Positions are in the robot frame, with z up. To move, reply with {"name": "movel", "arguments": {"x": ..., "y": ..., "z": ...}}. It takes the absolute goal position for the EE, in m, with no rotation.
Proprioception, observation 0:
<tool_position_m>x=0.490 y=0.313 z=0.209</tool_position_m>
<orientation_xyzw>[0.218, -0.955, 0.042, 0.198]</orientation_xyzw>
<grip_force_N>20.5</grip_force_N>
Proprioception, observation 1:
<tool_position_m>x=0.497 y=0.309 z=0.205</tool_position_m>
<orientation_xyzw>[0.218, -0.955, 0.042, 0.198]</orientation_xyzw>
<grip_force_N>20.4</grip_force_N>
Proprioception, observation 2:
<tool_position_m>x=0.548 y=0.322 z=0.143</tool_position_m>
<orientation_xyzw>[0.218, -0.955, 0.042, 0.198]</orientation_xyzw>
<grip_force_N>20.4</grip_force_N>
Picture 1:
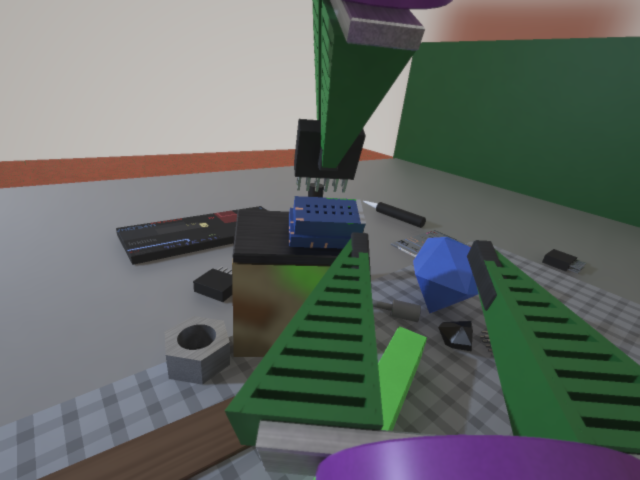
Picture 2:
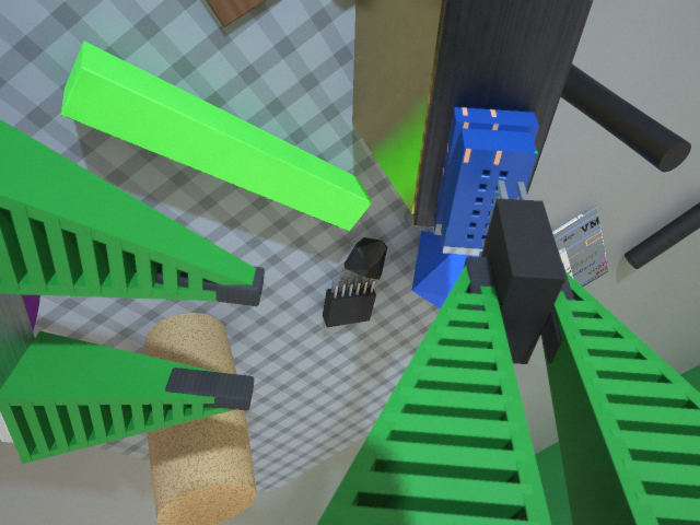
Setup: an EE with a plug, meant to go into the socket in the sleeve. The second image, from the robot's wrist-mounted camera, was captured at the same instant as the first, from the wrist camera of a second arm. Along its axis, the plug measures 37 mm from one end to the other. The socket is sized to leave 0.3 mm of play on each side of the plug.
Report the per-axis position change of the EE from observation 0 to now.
x=0.058 y=0.009 z=-0.066

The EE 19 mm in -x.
{"name": "movel", "arguments": {"x": 0.529, "y": 0.322, "z": 0.143}}
